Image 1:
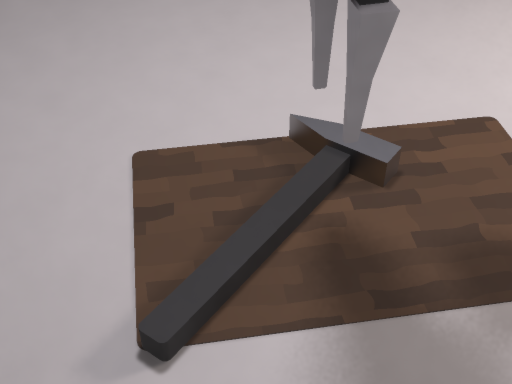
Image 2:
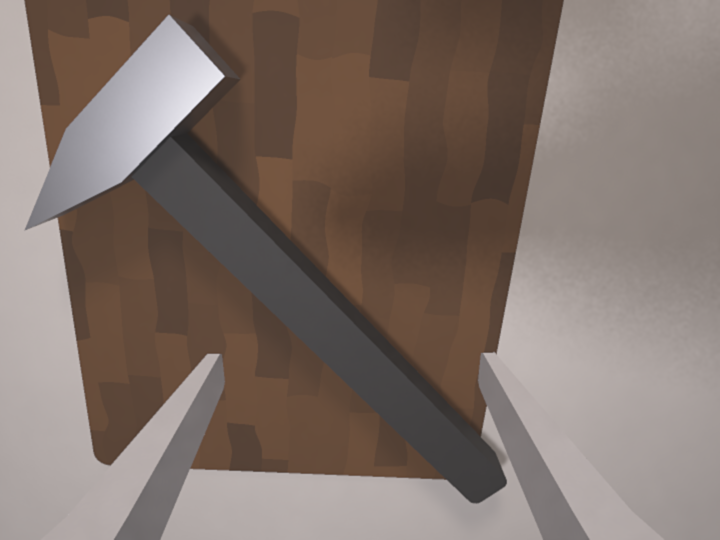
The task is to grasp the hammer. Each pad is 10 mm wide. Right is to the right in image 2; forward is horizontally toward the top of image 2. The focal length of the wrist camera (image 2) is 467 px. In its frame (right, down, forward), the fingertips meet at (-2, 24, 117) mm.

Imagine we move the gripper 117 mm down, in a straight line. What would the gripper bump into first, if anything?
The hammer

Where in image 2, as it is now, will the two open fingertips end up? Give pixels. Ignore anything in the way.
(285, 238) and (417, 238)

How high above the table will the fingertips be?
7 mm

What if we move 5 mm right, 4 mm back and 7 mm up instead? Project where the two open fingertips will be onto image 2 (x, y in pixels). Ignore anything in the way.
(240, 398) and (507, 397)

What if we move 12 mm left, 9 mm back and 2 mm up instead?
(178, 403) and (433, 402)

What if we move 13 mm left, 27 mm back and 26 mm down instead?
(212, 398) and (412, 397)

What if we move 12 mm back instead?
(227, 408) and (475, 406)
